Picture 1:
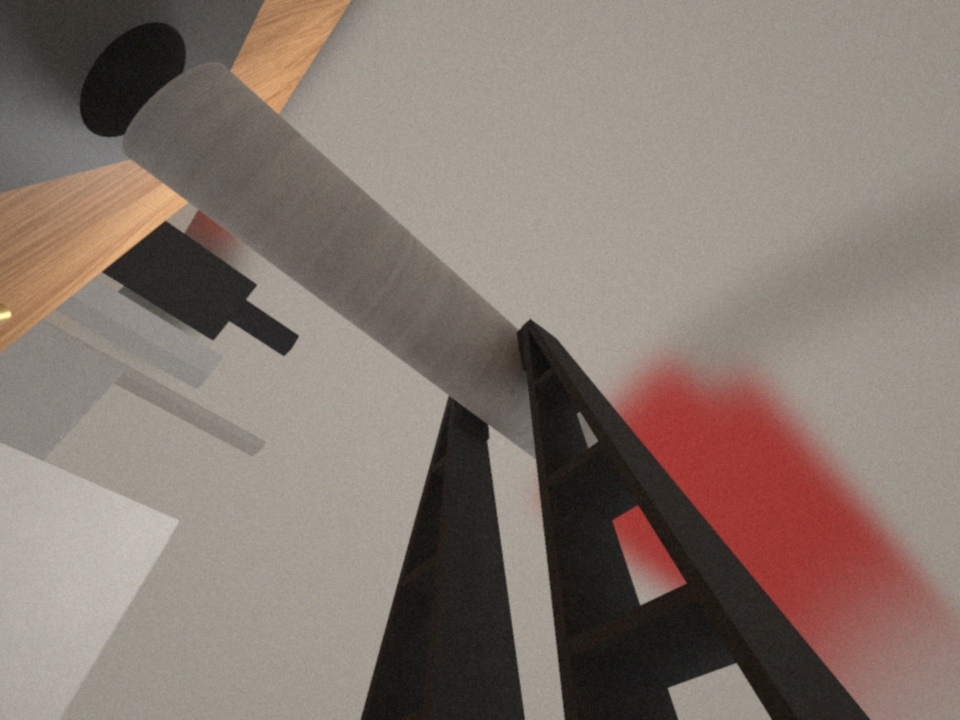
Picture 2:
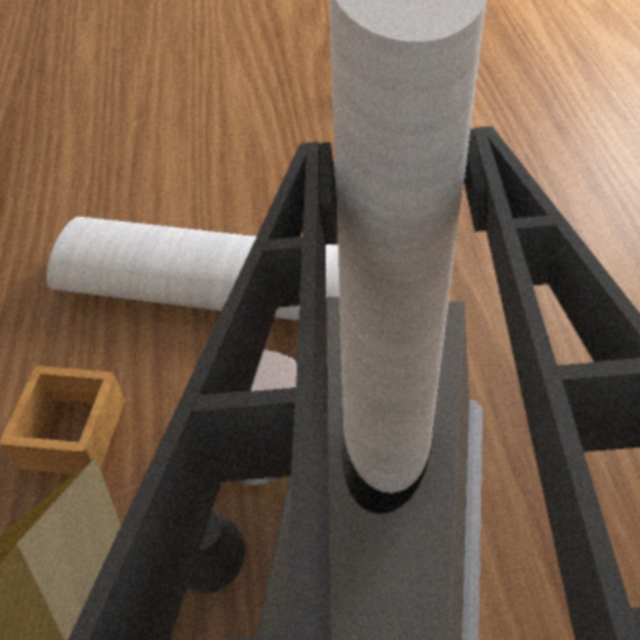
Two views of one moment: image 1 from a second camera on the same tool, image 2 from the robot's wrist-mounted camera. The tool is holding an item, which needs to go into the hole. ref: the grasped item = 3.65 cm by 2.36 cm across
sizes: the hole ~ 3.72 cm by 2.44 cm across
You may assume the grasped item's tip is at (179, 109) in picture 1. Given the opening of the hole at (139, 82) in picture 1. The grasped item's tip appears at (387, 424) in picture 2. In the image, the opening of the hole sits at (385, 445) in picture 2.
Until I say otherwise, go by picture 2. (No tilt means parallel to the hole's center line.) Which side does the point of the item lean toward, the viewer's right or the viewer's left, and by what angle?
The viewer's left, 6.5°

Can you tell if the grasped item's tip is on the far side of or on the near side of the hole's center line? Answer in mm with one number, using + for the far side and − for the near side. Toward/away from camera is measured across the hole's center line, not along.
+2.0

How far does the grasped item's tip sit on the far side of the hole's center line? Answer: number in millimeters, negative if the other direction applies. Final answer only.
+2.0

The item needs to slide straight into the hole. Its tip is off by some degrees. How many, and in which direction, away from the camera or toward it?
2.2 degrees, away from the camera.

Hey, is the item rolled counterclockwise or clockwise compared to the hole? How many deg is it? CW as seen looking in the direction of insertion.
10.2° counterclockwise

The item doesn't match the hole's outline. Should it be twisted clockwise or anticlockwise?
clockwise
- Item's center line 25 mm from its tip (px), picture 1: (285, 197)
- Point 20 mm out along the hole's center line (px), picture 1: (239, 149)
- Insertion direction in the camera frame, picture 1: [-0.78, -0.49, -0.39]
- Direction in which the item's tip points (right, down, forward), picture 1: [-0.70, -0.57, -0.42]
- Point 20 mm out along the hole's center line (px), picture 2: (378, 406)
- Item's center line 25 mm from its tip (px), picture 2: (389, 374)
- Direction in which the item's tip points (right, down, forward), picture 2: [0.00, 0.74, 0.67]
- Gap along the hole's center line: 6.9 mm
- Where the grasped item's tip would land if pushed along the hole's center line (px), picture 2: (389, 437)
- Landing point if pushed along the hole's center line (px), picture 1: (144, 85)

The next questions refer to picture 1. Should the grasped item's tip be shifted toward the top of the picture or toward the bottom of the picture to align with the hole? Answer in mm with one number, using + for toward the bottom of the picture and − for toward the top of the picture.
-0.1

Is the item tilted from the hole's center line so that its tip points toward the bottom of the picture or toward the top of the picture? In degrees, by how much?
6.6° up

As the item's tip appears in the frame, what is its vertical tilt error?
Tip tilted up
